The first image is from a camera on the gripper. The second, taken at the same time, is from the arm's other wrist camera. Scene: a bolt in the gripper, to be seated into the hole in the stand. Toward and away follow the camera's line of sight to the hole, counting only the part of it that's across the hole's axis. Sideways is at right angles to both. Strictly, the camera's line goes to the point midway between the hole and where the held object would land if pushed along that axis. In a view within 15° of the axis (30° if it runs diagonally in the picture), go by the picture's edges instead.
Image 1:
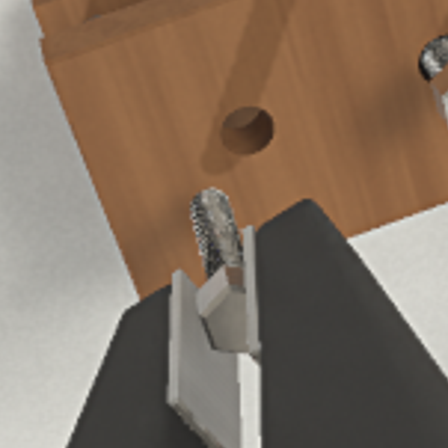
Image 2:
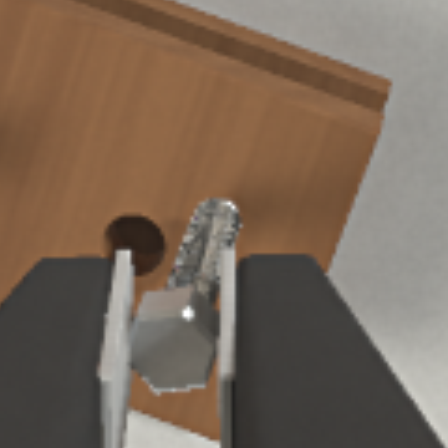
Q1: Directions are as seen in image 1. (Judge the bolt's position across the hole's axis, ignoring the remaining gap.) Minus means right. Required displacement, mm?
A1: -6 mm
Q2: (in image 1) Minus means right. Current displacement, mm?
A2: 6 mm
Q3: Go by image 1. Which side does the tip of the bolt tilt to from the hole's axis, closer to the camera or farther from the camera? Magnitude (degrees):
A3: farther, 7°
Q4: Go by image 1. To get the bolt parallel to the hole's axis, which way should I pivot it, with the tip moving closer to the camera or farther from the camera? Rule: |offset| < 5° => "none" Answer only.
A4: closer
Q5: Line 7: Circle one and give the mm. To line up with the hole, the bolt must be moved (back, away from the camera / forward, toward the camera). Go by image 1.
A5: Forward, toward the camera, 5 mm
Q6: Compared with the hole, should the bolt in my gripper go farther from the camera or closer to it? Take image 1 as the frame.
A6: It should go closer to the camera.
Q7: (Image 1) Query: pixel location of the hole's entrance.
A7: (247, 131)
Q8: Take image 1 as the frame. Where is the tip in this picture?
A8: (209, 206)
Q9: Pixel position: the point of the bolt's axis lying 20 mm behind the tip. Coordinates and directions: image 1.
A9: (237, 307)
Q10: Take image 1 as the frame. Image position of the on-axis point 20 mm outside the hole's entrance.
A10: (298, 241)
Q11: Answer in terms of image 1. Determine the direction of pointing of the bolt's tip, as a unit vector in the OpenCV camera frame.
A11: [-0.12, -0.37, 0.92]
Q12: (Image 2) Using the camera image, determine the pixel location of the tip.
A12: (217, 219)
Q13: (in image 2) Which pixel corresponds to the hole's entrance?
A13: (133, 245)
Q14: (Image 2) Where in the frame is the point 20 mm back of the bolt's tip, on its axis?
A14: (176, 336)
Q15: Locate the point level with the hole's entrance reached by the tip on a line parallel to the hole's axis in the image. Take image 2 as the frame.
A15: (220, 212)
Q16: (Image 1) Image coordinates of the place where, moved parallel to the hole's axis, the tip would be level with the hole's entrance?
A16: (206, 195)
